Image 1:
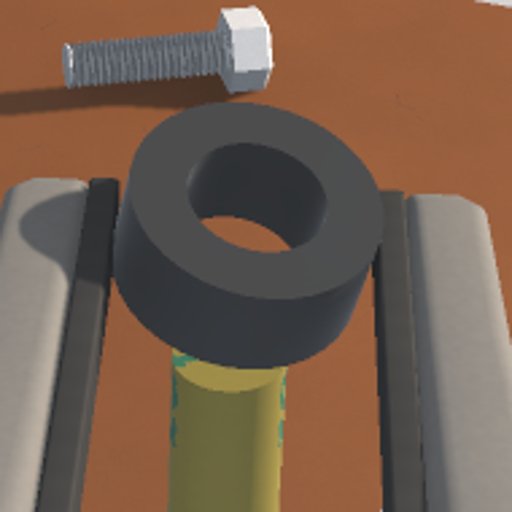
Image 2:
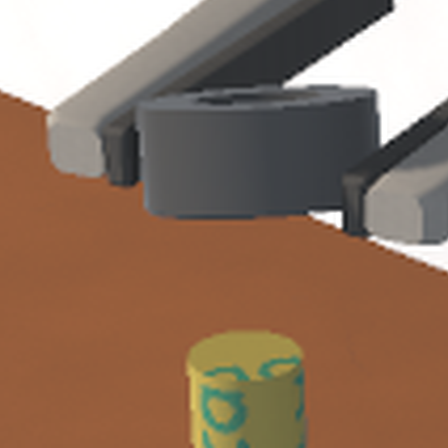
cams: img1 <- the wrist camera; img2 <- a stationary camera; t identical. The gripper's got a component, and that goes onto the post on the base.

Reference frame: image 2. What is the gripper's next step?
Tilt the component's rear end 17° towards the camera, pivoting on its leading end. Move the component 2.1 mm left and 3.7 mm towards the camera. Then guide it straight on.
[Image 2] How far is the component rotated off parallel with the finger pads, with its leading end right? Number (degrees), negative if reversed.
10
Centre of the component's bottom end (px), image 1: x=234, y=269
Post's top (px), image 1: x=229, y=355
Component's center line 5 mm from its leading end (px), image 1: x=248, y=225
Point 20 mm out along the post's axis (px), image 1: x=238, y=137
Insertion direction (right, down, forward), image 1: [-0.06, 0.89, 0.45]
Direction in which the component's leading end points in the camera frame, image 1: [-0.23, 0.73, 0.64]
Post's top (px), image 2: x=245, y=355
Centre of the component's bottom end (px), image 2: x=265, y=204
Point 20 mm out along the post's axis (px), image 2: x=232, y=116
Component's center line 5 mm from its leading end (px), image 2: x=260, y=139
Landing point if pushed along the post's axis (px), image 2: x=271, y=334
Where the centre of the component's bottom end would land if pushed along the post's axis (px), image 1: x=229, y=389
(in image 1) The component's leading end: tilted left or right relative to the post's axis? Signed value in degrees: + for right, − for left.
-10
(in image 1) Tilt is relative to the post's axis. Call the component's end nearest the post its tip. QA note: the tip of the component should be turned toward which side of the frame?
Right
